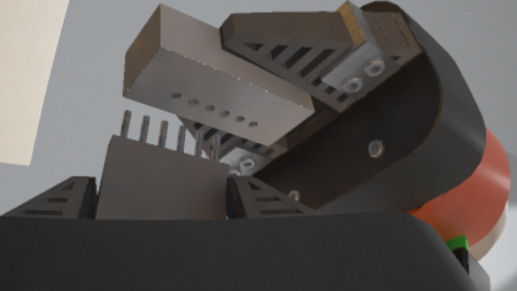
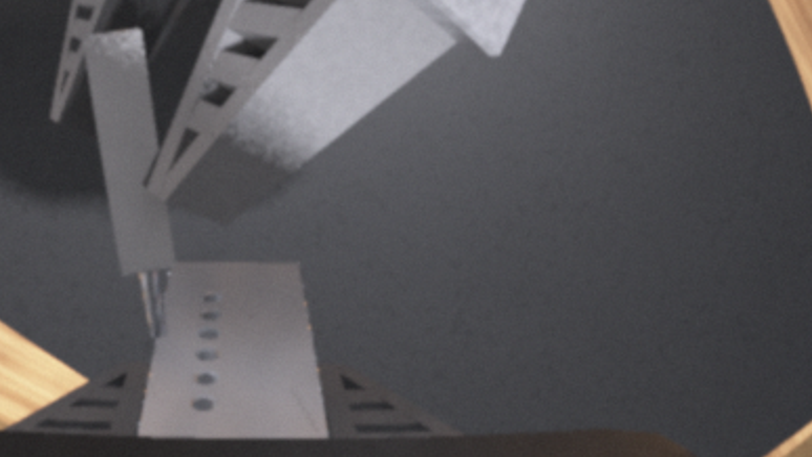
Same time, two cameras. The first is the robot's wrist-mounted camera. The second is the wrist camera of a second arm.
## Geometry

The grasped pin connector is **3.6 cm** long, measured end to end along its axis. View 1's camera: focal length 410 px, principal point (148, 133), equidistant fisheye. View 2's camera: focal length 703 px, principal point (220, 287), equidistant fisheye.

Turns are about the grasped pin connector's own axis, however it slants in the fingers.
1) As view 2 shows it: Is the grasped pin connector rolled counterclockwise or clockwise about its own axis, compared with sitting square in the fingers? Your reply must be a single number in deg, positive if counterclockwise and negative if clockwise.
-17
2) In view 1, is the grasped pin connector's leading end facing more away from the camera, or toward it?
away
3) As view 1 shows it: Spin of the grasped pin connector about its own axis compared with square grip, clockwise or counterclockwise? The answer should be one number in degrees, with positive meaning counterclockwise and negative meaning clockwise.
-17
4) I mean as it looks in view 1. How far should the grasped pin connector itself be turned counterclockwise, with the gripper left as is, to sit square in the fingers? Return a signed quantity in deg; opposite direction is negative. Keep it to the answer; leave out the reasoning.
17
